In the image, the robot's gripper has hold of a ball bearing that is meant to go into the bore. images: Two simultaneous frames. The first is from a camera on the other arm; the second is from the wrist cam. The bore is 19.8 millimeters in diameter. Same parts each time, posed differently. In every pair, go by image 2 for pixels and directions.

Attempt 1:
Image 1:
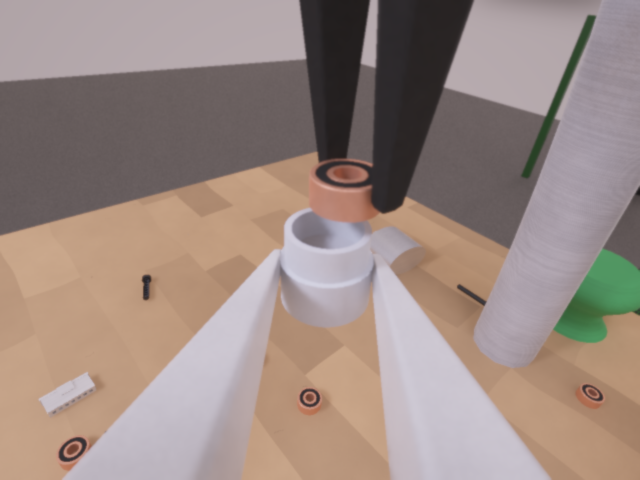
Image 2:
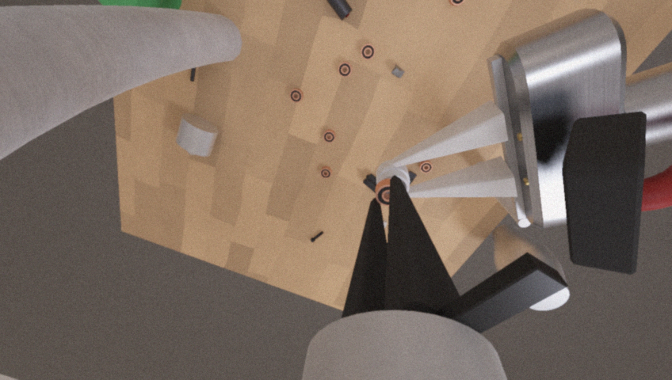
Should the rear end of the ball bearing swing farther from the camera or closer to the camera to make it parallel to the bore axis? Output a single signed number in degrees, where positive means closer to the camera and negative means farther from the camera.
0
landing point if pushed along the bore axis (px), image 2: (387, 185)

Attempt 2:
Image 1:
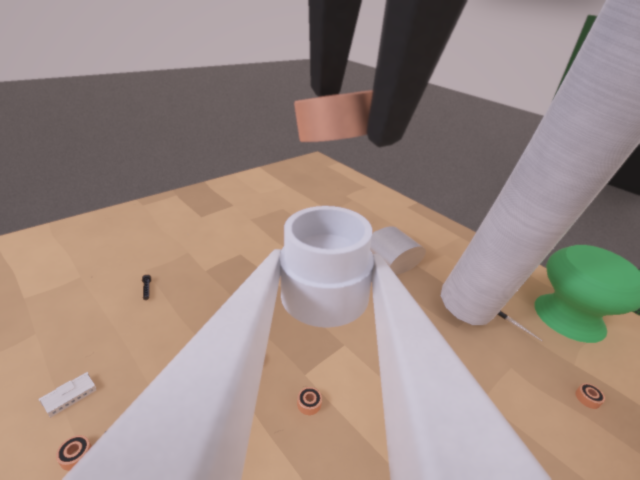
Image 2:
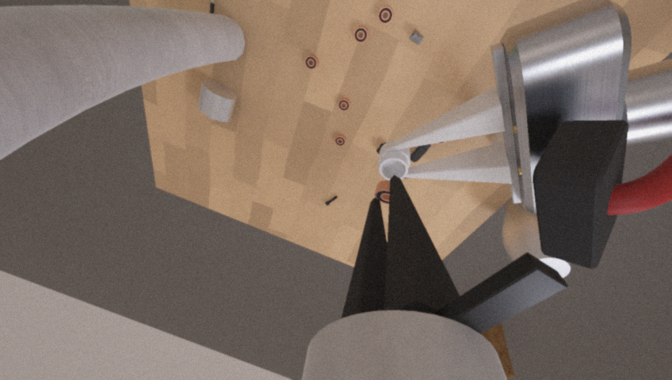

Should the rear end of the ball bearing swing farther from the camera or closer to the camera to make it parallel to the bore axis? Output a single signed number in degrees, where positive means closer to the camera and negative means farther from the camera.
+15
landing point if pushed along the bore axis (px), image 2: (391, 168)

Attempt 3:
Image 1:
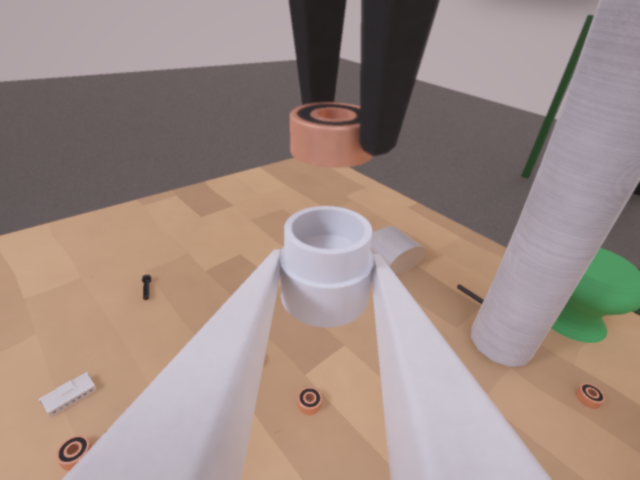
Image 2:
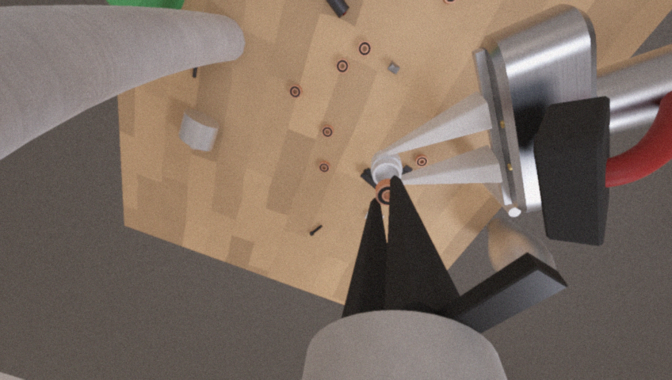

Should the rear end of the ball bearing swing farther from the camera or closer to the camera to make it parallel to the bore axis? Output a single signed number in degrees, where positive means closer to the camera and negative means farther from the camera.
0
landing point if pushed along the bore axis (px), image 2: (387, 175)

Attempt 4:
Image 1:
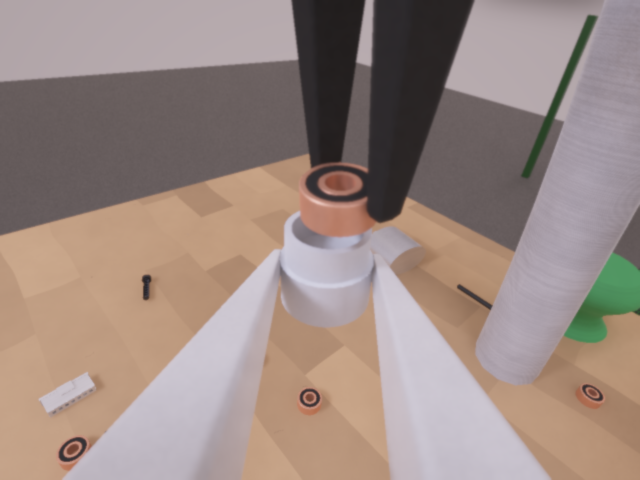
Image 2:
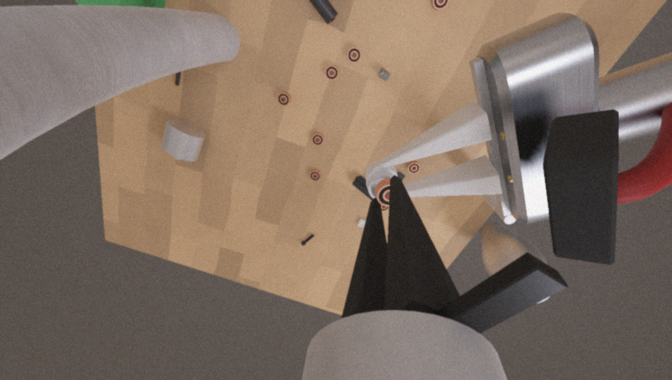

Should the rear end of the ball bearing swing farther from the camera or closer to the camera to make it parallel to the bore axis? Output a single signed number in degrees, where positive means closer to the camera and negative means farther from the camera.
0
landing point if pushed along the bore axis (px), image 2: (386, 184)

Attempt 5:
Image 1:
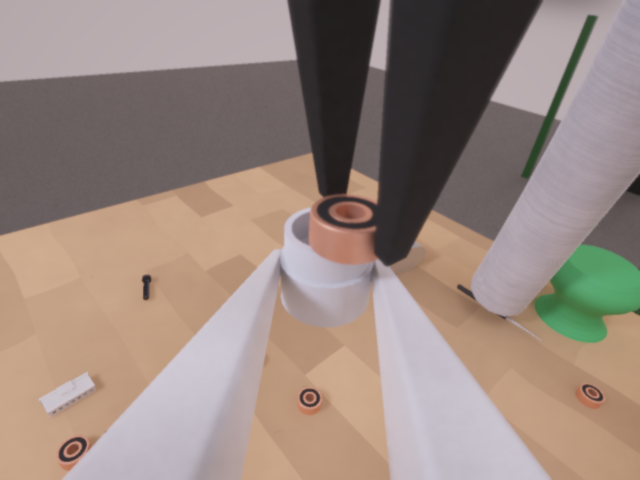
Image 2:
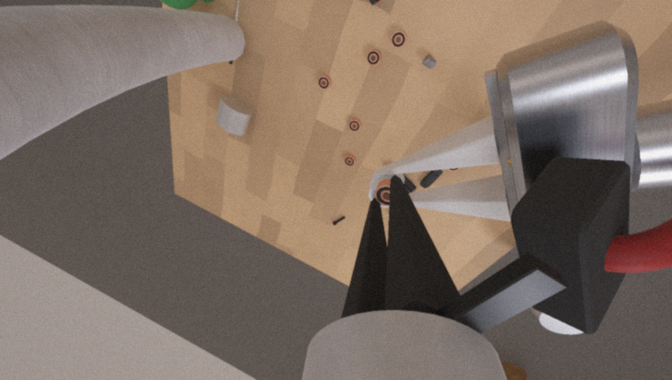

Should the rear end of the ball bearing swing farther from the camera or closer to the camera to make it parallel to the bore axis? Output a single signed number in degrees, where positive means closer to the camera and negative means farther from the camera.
0
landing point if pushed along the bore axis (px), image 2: (389, 189)

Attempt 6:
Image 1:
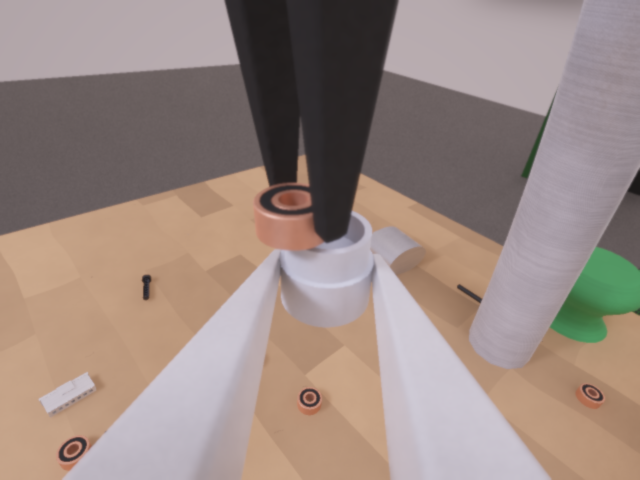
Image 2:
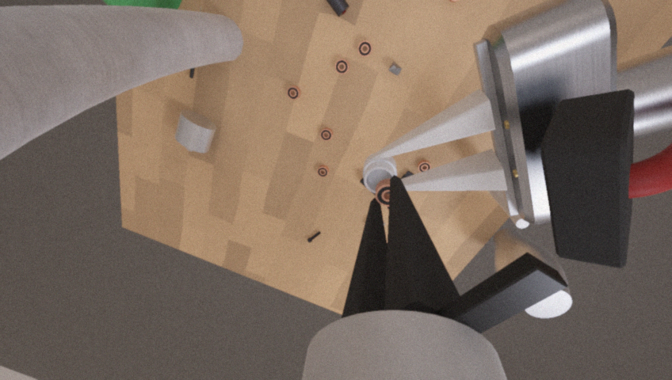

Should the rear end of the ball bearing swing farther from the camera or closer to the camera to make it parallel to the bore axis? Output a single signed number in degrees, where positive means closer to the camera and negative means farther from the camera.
+1
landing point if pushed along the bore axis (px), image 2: (388, 188)
